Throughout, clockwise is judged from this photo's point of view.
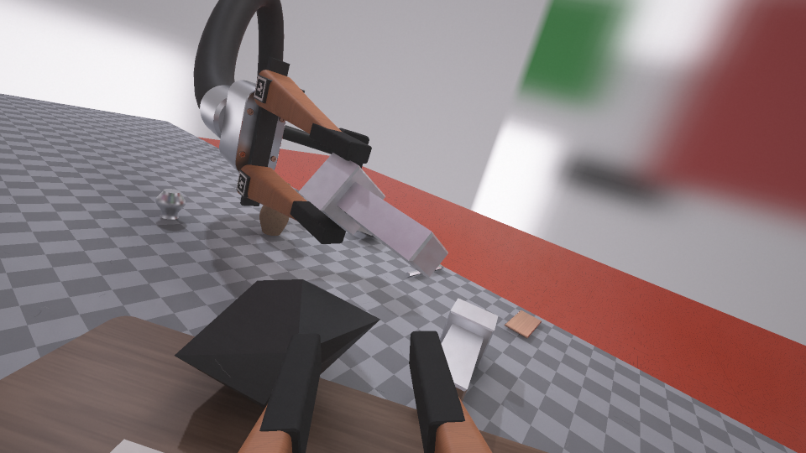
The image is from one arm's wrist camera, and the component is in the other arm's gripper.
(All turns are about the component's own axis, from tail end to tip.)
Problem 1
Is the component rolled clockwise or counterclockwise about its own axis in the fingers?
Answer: Clockwise

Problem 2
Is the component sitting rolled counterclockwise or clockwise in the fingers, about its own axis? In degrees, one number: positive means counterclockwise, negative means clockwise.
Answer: -31
